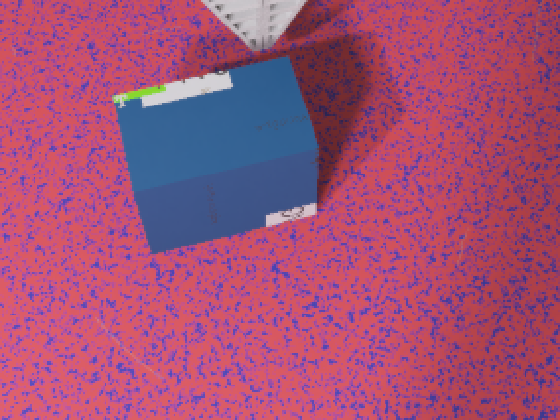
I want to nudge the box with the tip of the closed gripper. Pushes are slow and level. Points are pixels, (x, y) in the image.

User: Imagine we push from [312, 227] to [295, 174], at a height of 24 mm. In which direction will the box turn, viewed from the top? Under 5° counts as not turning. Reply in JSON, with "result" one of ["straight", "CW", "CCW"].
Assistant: {"result": "CCW"}
